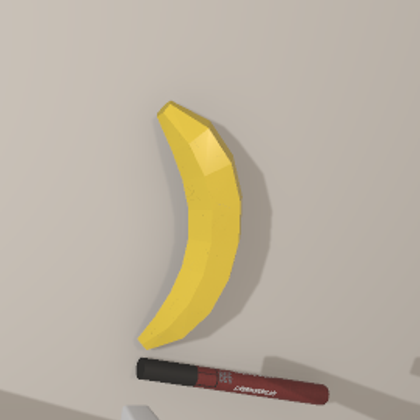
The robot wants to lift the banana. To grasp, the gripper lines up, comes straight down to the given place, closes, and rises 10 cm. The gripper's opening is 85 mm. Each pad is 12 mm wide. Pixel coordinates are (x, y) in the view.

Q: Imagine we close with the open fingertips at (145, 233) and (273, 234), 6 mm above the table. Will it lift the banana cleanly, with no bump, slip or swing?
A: Yes
